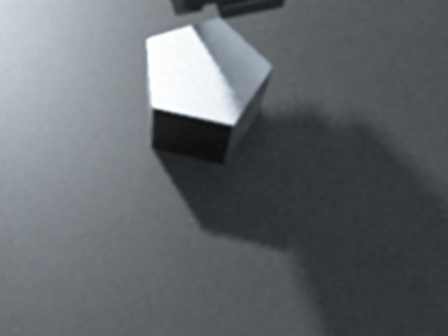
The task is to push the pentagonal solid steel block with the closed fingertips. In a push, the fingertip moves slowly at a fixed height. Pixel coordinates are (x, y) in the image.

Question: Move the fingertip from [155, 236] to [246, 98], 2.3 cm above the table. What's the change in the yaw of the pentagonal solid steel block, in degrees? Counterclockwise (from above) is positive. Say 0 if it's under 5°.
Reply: 46
